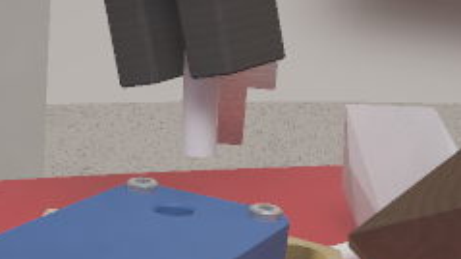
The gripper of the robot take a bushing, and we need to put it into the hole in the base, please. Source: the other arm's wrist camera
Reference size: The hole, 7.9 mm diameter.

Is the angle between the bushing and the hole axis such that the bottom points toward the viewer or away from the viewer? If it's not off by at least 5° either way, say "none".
none

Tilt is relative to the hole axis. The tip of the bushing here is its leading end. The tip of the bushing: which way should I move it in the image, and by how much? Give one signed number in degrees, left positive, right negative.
2°

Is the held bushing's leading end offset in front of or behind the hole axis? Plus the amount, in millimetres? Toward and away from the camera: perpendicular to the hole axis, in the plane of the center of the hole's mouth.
Behind, 5 mm

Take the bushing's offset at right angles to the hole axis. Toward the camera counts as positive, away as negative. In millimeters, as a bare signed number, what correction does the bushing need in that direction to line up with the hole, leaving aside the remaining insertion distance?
5

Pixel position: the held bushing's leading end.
[198, 152]

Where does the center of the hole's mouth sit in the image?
[173, 209]

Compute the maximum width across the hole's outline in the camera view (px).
39 px

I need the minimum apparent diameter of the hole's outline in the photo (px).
12 px

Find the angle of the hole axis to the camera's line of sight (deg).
73°

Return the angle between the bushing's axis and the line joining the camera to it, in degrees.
76°

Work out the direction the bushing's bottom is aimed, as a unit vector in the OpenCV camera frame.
[-0.03, 0.93, 0.38]

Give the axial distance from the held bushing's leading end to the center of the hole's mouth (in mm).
11 mm

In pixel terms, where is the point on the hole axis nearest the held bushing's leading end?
[177, 157]

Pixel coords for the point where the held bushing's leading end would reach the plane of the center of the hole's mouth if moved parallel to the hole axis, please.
[194, 202]
